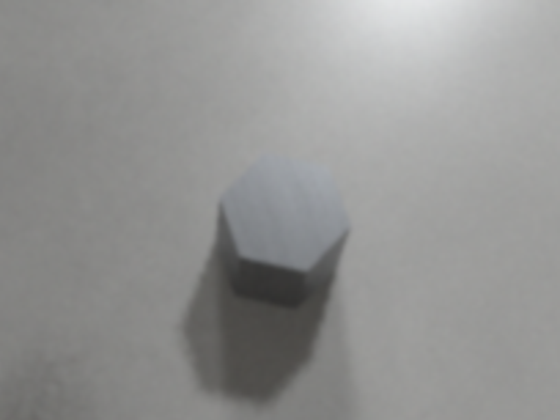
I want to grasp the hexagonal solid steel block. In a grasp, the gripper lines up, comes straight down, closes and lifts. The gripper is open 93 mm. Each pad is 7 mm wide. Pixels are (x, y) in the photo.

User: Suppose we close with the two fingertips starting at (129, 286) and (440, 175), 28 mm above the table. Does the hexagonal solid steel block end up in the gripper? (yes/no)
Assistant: yes
